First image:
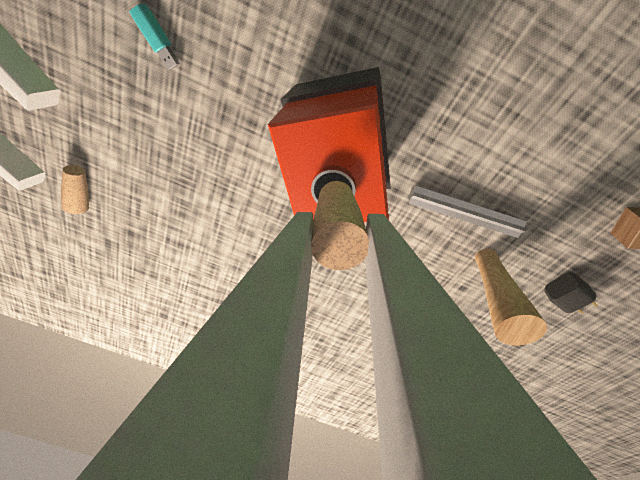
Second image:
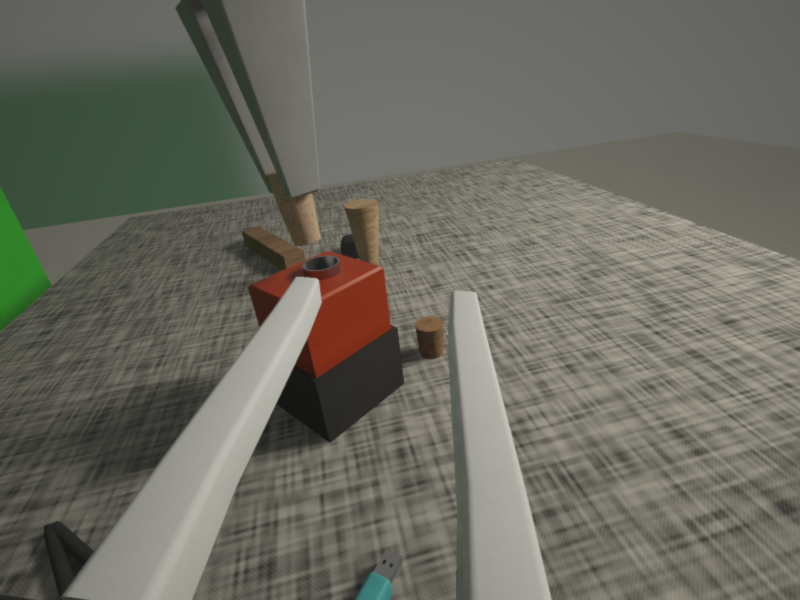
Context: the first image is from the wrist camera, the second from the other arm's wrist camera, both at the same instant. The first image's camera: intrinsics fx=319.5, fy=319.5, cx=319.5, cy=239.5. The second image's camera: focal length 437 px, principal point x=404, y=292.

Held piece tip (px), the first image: x=336, y=196
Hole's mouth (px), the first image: x=333, y=190
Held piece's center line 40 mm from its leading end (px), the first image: x=340, y=243
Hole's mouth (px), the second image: x=321, y=263
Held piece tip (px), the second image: x=307, y=241
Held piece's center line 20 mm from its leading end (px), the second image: x=297, y=208
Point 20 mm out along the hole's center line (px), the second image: x=314, y=231
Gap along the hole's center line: 15 mm
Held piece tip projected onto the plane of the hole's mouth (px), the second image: x=312, y=264
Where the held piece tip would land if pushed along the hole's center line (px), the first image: x=338, y=183
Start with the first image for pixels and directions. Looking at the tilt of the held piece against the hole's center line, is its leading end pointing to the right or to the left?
Left
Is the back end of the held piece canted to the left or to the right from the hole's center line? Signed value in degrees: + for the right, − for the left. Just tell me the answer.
6.5
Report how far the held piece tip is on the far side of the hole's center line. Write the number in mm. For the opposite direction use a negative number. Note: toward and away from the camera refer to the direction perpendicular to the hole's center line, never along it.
-5
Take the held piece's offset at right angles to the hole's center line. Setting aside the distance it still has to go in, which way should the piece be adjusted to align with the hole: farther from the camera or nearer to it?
Farther
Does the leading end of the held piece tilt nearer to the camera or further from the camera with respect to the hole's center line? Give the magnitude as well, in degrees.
Further, 3.8 degrees
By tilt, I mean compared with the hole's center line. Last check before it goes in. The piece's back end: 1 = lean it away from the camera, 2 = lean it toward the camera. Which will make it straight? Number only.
1
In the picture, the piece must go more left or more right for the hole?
More left
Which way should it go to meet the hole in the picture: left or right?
Left
